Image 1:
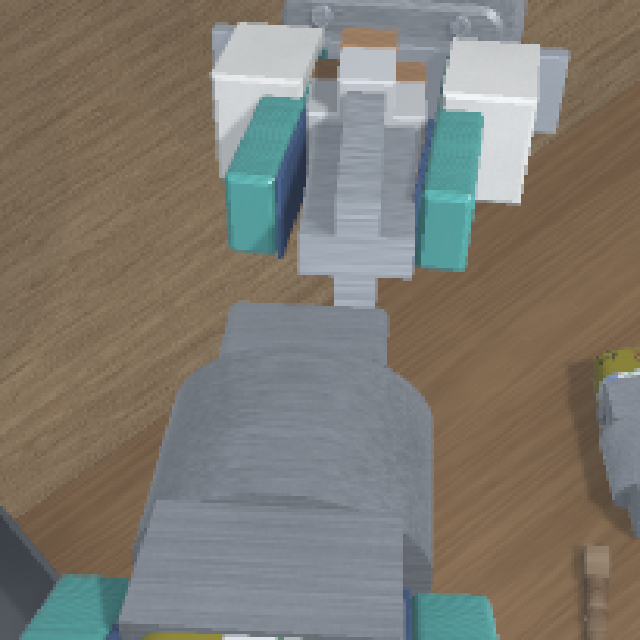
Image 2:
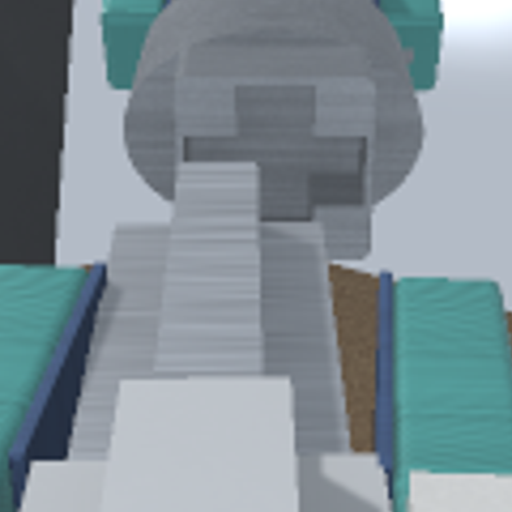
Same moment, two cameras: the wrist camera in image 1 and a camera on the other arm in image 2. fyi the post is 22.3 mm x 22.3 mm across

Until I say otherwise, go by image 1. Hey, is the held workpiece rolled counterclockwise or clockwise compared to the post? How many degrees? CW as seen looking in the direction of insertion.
0°
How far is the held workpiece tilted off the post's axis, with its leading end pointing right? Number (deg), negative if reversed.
1
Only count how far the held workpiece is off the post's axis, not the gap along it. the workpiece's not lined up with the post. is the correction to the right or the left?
to the right
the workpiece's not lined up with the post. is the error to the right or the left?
to the left
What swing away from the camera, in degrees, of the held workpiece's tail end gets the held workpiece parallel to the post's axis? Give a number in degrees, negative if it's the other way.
0
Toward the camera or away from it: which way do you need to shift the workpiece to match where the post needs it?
Toward
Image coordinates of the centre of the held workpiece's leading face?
(309, 370)
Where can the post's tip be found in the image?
(356, 257)
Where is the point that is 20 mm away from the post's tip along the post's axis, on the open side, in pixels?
(351, 316)
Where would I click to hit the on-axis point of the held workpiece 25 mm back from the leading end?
(296, 466)
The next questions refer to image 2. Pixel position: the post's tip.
(220, 257)
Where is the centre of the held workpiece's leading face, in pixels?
(275, 172)
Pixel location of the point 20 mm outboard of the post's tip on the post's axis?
(222, 187)
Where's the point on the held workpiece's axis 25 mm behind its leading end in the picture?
(274, 108)
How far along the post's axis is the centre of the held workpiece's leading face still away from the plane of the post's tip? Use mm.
32.3 mm
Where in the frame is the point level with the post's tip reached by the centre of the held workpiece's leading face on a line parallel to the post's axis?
(281, 281)
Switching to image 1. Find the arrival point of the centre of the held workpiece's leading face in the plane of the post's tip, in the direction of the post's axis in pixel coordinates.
(321, 270)
